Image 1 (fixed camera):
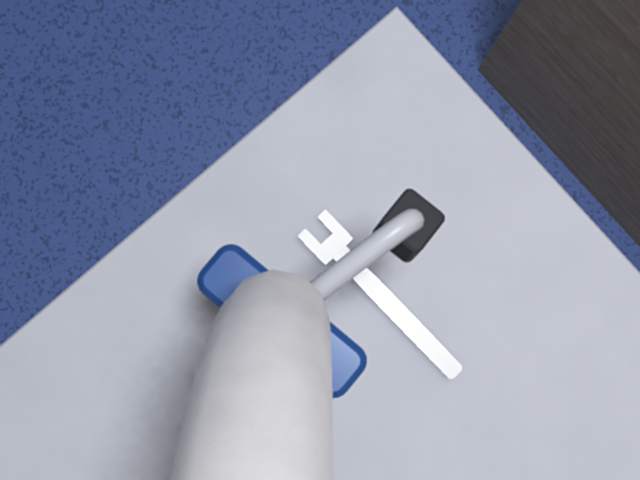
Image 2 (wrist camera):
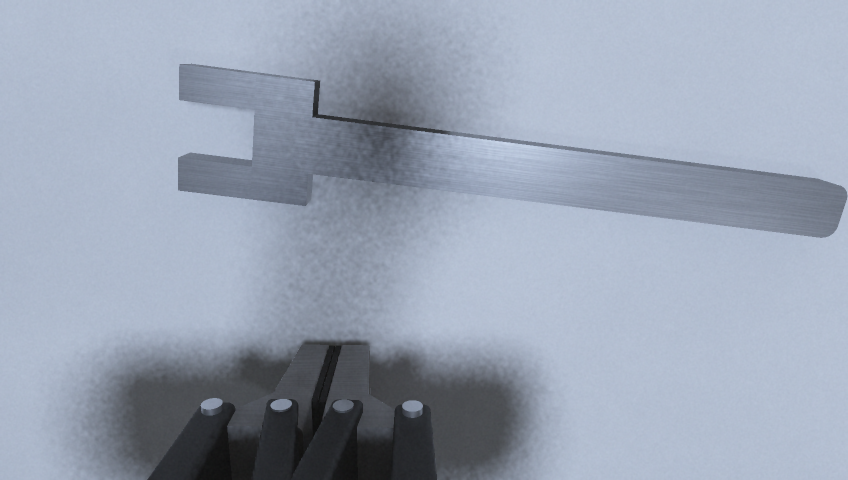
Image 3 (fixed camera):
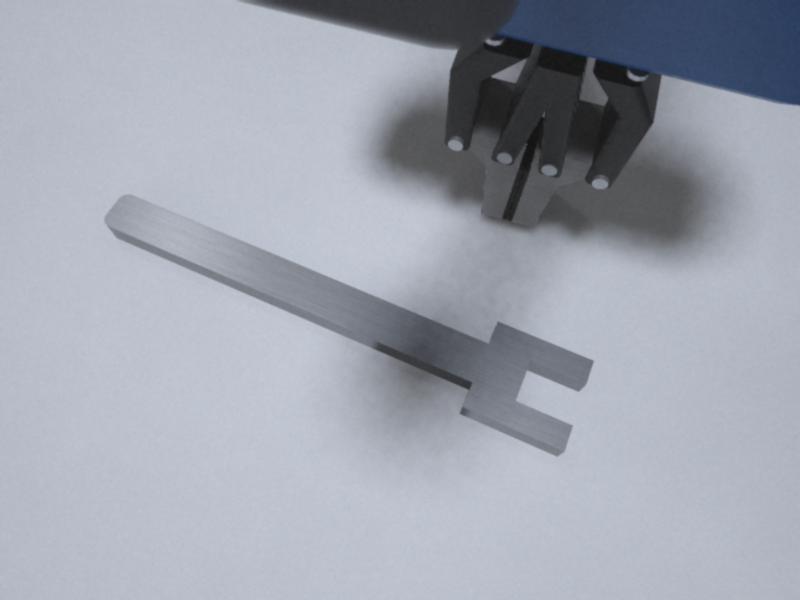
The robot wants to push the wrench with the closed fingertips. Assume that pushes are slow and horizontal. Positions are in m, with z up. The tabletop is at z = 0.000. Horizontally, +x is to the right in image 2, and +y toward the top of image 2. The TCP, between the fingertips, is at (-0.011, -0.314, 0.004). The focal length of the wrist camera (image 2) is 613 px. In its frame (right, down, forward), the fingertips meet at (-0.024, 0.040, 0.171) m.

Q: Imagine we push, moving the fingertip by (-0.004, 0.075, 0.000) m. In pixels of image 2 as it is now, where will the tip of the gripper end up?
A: (305, 107)

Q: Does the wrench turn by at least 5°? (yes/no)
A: yes
